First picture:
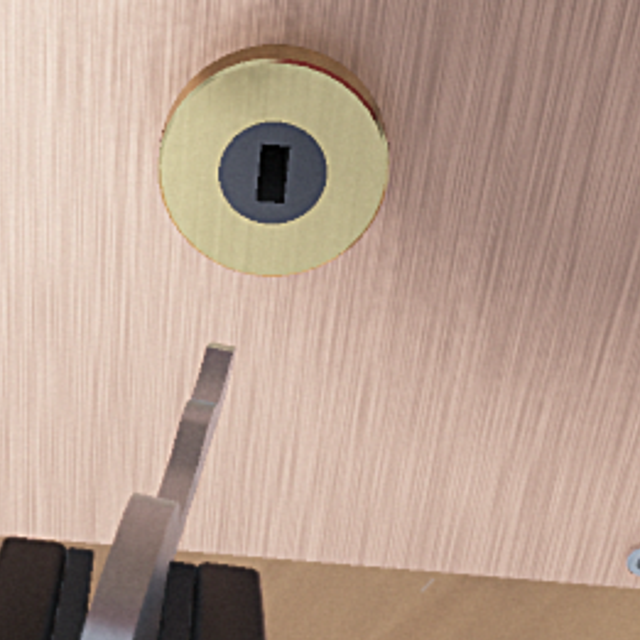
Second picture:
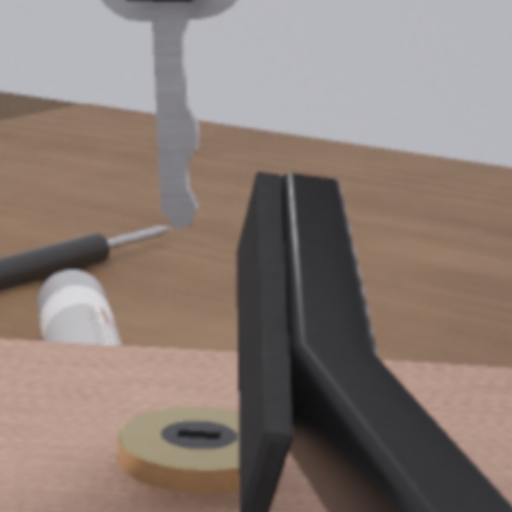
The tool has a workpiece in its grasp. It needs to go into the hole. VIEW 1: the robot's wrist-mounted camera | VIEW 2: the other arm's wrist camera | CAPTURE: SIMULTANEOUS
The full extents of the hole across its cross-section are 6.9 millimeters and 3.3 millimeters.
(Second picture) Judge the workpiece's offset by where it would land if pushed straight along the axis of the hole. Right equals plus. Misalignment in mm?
-3.4 mm
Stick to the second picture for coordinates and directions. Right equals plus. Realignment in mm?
3.4 mm
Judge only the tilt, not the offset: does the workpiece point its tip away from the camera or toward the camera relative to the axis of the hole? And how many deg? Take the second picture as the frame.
toward, 9°
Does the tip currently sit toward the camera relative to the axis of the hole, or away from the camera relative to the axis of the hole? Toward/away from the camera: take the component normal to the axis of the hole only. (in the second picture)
away
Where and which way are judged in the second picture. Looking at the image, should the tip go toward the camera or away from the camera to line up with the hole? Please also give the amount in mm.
toward, 4.3 mm
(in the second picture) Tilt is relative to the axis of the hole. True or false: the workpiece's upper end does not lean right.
true
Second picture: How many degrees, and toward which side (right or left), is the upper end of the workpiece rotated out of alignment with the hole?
4° to the left
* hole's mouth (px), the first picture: (272, 173)
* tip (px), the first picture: (222, 351)
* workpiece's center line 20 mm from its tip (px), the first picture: (180, 477)
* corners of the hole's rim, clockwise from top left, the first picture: (261, 143), (290, 145), (284, 203), (255, 201)
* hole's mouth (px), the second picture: (199, 434)
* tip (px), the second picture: (183, 227)
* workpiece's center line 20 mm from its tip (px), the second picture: (177, 99)
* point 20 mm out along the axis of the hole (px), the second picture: (202, 315)
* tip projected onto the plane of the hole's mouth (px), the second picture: (178, 424)
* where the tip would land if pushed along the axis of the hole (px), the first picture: (234, 201)
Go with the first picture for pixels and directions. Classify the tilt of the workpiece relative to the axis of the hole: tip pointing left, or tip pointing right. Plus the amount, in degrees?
right, 8°
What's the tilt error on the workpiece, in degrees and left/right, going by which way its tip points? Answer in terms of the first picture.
8° right
